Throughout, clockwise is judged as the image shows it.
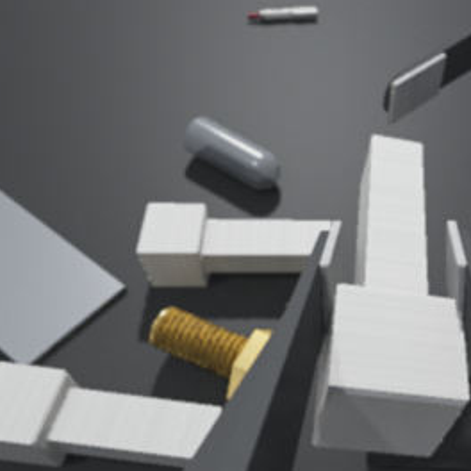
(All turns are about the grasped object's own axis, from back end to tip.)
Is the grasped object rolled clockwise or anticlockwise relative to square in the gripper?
clockwise
